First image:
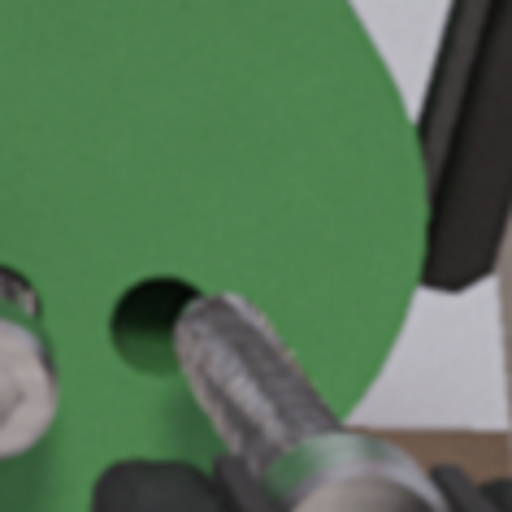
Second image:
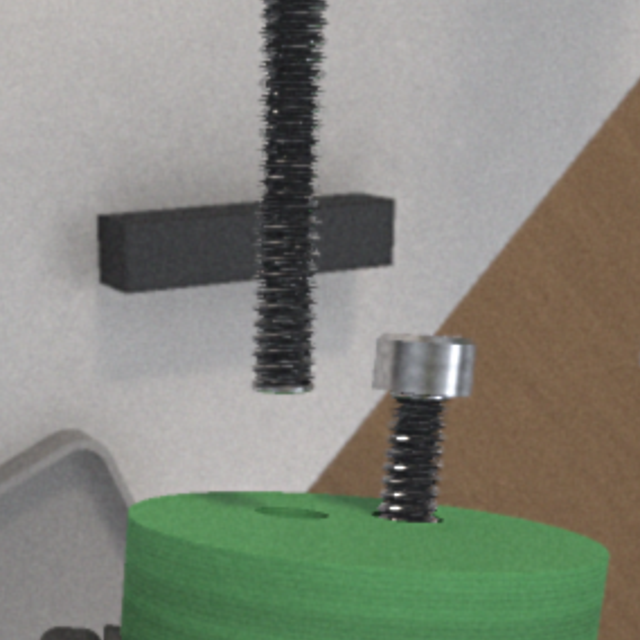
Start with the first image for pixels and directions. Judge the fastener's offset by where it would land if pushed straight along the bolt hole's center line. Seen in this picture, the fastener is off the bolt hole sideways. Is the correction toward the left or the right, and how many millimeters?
Toward the left, 3.6 mm
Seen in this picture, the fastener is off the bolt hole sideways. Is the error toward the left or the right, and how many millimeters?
Toward the right, 3.6 mm
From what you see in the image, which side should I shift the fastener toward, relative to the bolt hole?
The left
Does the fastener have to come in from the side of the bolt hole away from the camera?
No
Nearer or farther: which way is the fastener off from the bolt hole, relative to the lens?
Nearer
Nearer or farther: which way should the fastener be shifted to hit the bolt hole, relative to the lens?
Farther
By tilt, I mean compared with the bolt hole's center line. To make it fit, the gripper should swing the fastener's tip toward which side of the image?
Right
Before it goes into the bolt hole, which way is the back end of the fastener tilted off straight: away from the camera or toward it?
The back end is tilted 3° toward the camera.
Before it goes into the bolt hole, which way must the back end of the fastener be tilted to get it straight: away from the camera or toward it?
The back end must be tilted 3° away from the camera.
